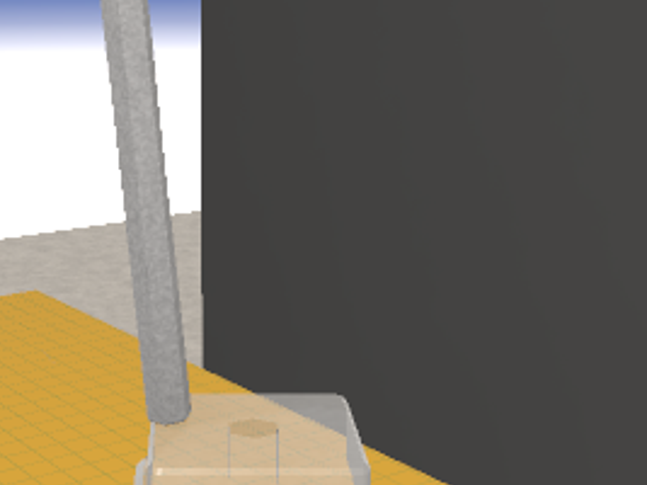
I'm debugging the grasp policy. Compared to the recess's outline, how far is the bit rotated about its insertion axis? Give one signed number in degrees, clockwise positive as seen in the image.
12°
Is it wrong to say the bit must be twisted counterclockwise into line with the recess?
No
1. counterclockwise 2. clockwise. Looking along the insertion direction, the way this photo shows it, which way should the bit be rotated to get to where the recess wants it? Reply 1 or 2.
1
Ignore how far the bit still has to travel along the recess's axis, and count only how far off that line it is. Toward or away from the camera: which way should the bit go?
Toward the camera
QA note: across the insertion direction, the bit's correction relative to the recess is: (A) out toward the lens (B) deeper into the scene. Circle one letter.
A
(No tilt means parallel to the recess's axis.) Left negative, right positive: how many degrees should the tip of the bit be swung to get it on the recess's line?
-5°
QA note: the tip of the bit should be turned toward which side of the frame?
Left
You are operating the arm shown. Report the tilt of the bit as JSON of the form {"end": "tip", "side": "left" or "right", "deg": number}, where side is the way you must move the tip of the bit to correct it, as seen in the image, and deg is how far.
{"end": "tip", "side": "left", "deg": 5}
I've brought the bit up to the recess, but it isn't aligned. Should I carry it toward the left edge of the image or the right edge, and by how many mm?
The right edge, 6.6 mm
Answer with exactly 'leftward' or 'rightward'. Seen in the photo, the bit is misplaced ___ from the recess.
leftward
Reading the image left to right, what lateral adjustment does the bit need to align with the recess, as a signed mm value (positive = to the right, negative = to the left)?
+6.6 mm
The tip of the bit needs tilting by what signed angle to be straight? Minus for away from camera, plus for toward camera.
+4°
